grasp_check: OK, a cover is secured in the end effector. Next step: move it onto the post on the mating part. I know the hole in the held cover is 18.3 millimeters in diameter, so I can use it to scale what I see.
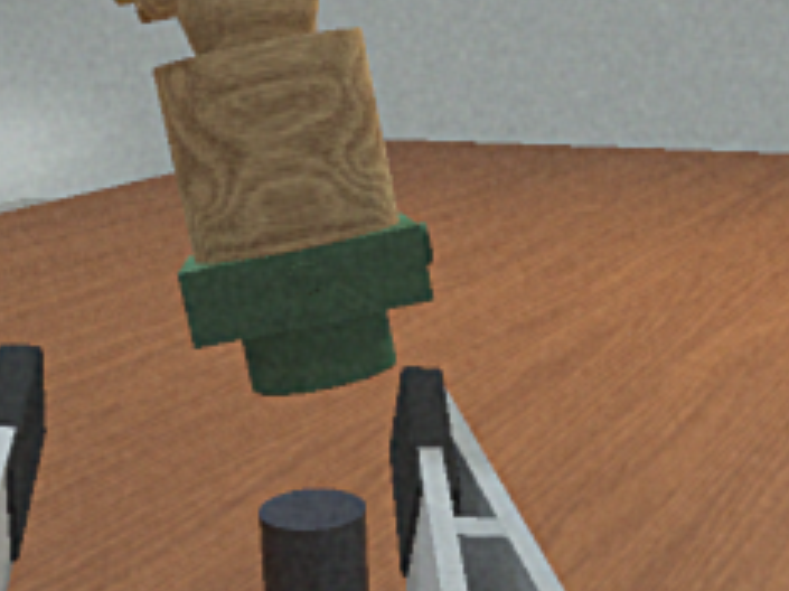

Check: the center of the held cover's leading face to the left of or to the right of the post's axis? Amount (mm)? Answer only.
3 mm right
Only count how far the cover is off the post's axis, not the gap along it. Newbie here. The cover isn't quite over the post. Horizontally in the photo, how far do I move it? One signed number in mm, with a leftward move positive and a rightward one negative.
+3 mm
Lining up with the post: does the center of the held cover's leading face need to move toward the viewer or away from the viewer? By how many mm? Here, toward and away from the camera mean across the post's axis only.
4 mm away
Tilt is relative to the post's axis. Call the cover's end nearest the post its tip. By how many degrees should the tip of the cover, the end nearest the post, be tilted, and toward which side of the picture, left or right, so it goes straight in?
8.8° to the left
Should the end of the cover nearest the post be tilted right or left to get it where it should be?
left
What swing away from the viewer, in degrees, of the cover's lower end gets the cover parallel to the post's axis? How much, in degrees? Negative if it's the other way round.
6.4
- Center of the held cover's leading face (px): (324, 376)
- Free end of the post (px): (312, 508)
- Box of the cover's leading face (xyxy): [253, 357, 397, 396]
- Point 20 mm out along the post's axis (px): (306, 394)
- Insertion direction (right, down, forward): [0.03, 0.96, 0.28]
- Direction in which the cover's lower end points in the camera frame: [0.19, 0.97, 0.18]
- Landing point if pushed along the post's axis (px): (331, 515)
